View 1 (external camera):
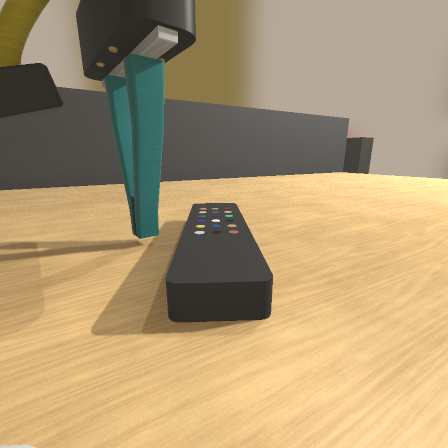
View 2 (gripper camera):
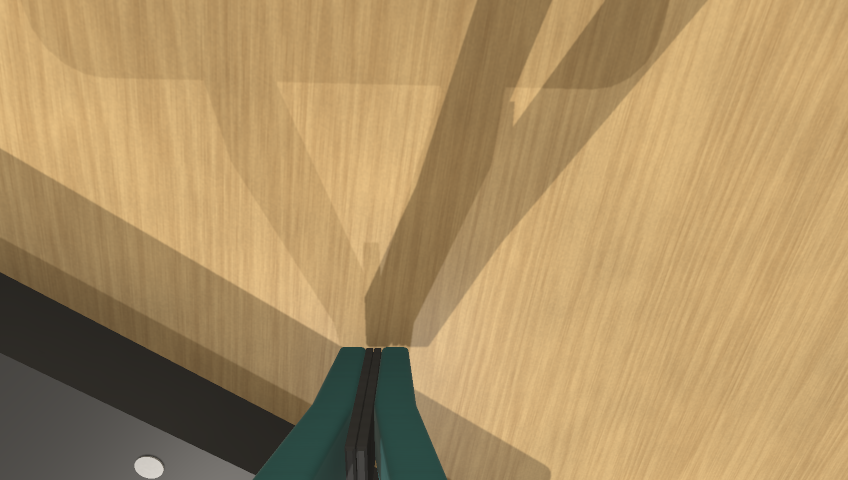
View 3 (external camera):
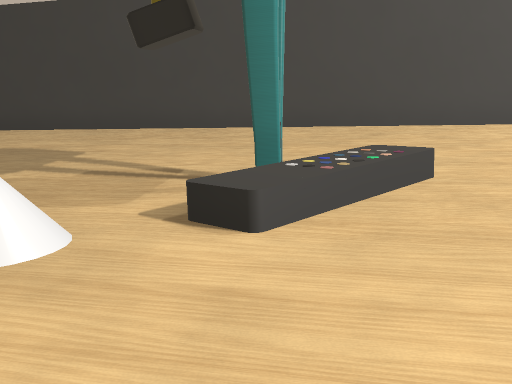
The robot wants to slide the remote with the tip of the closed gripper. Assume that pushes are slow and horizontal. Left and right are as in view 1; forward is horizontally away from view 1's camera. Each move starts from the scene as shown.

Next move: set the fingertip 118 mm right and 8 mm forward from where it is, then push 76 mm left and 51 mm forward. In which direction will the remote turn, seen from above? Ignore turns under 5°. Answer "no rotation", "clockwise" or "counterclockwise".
counterclockwise

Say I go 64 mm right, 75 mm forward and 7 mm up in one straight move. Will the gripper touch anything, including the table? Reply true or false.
true

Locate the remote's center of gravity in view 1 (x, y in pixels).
[216, 236]

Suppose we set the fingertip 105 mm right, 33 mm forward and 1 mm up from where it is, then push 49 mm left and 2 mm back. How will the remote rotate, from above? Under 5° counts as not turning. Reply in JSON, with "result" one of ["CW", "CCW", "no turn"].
{"result": "CCW"}

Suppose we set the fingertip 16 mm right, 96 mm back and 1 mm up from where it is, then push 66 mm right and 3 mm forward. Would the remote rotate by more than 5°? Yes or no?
Yes

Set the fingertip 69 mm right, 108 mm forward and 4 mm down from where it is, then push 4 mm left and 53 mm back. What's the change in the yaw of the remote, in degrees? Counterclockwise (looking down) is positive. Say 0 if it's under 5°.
0
